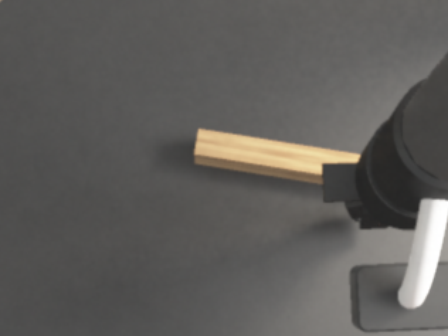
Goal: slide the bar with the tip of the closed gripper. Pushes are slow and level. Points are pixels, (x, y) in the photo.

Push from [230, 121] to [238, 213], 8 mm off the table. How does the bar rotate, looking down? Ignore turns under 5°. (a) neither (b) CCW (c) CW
b
